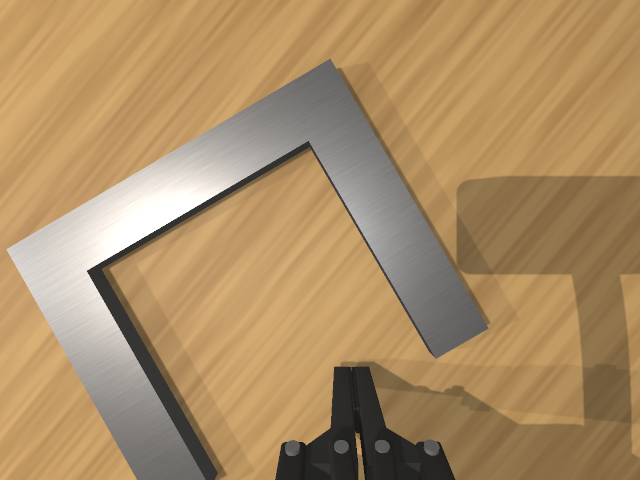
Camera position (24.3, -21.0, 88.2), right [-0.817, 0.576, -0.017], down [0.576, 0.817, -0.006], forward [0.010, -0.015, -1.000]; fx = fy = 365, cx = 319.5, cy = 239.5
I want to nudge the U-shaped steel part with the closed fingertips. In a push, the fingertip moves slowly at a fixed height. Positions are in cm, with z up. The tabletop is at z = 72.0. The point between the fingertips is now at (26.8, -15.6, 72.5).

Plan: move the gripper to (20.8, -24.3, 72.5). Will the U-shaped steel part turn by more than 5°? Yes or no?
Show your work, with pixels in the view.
The push goes from (351, 378) to (348, 132).
In the view, it goes mostly up.
The center of mass is at (229, 256).
The push's line passes right of the center of mass.
Pushing up, right of the center of mass, turns it counterclockwise.
Answer: Yes
